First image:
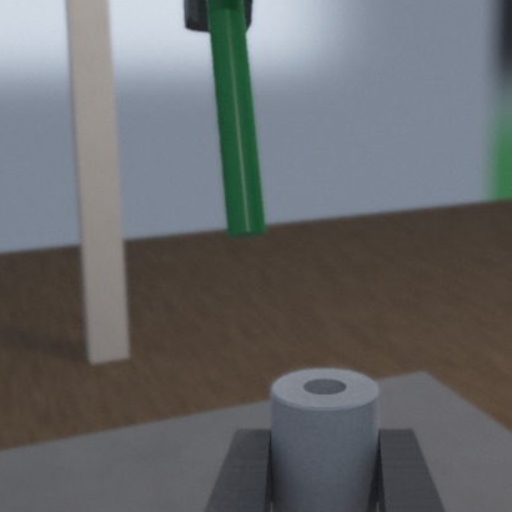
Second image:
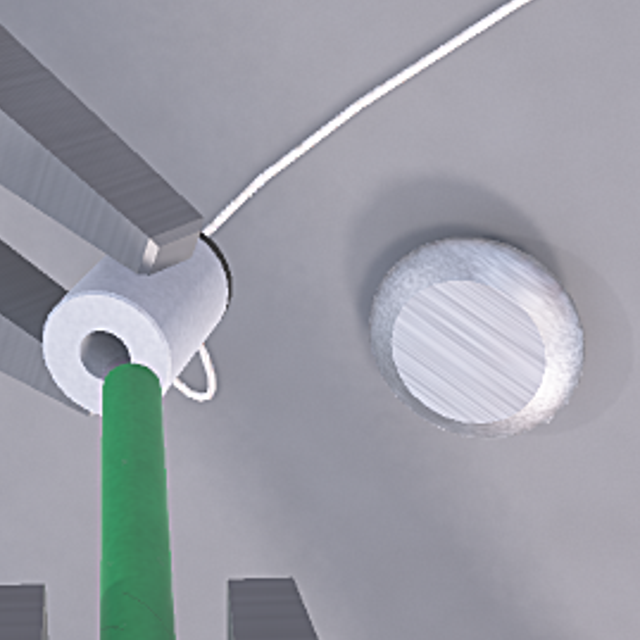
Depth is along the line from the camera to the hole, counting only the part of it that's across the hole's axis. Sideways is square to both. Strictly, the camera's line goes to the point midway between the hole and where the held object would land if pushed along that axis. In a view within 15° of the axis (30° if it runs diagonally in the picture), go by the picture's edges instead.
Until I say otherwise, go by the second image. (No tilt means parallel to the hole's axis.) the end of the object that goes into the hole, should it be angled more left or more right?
right

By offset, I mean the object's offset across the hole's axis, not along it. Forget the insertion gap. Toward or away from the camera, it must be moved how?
Away from the camera

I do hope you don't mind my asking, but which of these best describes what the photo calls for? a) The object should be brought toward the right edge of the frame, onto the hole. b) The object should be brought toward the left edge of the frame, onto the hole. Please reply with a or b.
b

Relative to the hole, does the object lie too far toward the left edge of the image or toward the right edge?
It lies too far toward the right edge.
